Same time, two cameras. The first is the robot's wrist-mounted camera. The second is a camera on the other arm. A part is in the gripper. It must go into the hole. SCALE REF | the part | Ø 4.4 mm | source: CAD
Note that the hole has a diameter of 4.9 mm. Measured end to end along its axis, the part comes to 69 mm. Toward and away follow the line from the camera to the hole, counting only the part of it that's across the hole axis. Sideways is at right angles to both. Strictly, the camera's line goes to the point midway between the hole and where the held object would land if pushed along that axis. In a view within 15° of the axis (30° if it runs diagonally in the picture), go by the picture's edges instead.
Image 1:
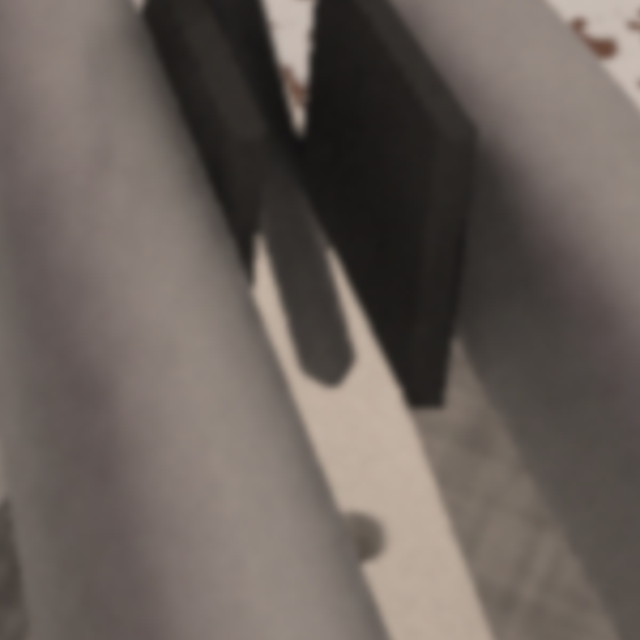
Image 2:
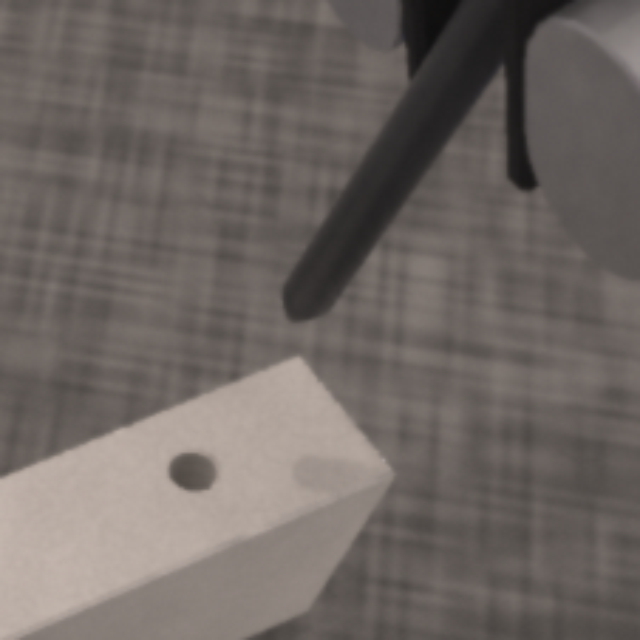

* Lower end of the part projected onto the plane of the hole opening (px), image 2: [214, 489]
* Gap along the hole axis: 25.5 mm
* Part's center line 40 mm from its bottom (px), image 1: [234, 22]
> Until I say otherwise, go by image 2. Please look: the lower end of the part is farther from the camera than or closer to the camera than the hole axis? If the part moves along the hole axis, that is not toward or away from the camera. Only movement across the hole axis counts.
Closer
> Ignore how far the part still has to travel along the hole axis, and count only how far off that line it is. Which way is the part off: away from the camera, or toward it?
toward
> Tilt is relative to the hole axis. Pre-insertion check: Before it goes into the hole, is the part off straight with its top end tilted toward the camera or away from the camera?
Its top end is tilted 9° toward the camera.
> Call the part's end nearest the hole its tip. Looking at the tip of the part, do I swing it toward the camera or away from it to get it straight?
Toward
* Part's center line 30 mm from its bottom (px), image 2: [465, 58]
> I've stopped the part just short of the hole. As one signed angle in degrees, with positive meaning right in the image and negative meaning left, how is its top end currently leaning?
5°
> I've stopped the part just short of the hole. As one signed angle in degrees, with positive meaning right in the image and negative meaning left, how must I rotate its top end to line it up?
-5°
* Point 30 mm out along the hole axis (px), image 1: [370, 330]
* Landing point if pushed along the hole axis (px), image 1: [322, 546]
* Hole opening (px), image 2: [193, 469]
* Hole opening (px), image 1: [355, 534]
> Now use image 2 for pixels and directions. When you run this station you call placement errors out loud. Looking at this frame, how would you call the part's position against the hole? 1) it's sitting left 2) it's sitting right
2
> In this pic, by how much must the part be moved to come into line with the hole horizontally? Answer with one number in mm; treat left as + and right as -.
+2.7 mm
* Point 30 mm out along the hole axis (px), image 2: [288, 252]
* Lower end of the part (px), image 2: [296, 312]
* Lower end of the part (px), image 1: [331, 377]
